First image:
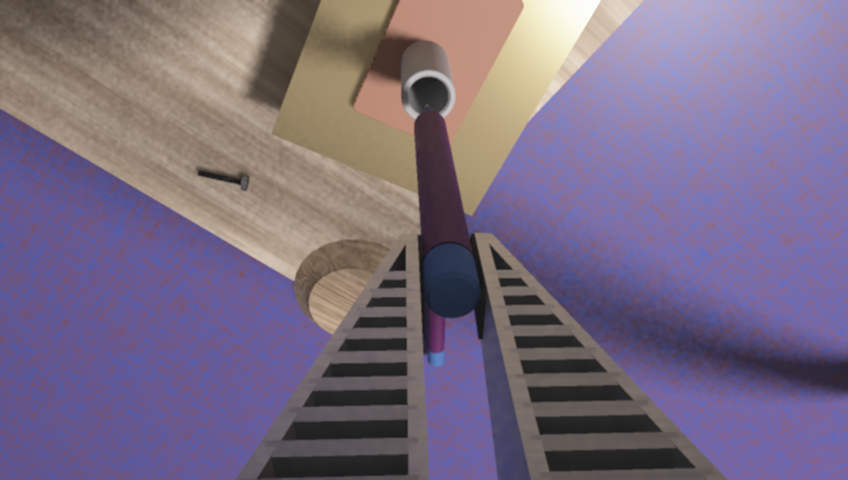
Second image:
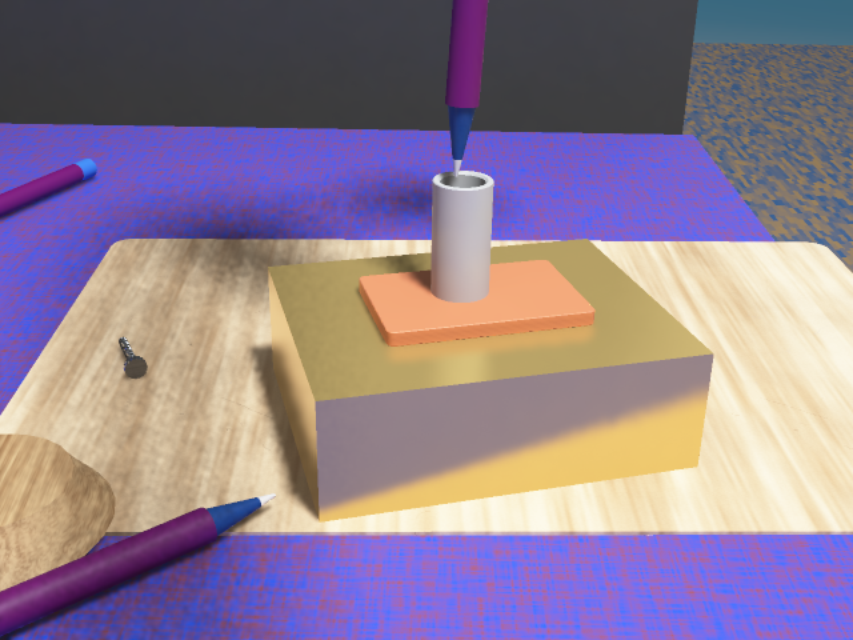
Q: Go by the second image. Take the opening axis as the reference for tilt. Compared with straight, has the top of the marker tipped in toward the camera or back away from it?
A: It has tipped 3 degrees back away from the camera.

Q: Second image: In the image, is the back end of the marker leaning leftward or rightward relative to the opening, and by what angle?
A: Rightward, 3°

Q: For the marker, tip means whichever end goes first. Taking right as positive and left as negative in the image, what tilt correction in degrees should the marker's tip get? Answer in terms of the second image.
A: 3°

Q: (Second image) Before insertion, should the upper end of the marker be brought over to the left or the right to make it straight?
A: left

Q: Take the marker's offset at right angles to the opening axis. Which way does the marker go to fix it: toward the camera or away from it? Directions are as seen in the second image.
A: Away from the camera, 2 mm.

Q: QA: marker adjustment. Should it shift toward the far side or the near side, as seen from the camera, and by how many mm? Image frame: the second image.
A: Far side, 2 mm

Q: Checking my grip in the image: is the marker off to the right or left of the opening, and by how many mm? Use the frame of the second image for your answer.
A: Left, 3 mm

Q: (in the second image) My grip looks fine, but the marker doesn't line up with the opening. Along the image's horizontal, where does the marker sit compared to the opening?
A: To the left of it.
